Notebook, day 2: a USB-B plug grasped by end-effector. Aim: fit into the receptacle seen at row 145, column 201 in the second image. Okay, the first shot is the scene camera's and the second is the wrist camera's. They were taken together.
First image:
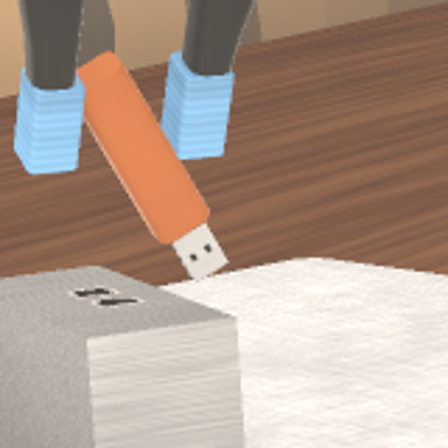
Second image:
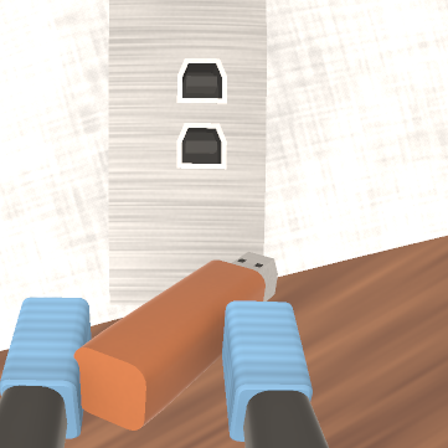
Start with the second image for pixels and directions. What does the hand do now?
Tilt the USB-B plug's top 30° to the right and 11° toward the top of the picture, pivoting on its lower end. Twist it 8° anticlockwise, as seen from its top. Shift the USB-B plug 11.3 mm to the left and 25.4 mm toward the top of the picture. Then slide it straight in.

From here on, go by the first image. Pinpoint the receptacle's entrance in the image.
(115, 301)

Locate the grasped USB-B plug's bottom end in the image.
(207, 266)

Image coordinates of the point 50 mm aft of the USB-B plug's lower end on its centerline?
(97, 81)

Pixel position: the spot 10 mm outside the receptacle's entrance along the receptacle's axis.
(112, 256)

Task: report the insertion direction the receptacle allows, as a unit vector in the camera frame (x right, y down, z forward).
[0.08, 0.99, 0.14]

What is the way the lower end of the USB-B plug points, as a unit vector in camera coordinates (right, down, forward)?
[0.48, 0.76, 0.44]

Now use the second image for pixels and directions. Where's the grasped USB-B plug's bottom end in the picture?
(259, 271)

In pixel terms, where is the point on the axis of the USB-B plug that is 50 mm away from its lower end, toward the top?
(117, 382)

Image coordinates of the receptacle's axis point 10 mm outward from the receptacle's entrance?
(204, 142)

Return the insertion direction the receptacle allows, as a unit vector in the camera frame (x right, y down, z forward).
[0.00, -0.27, 0.96]

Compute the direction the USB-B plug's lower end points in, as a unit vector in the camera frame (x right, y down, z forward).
[0.50, -0.41, 0.76]

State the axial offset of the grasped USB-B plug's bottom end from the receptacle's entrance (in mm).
9.7 mm

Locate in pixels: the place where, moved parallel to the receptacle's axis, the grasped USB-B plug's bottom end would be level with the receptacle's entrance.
(253, 265)

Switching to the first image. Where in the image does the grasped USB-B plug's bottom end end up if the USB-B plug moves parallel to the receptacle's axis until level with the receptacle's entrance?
(210, 312)
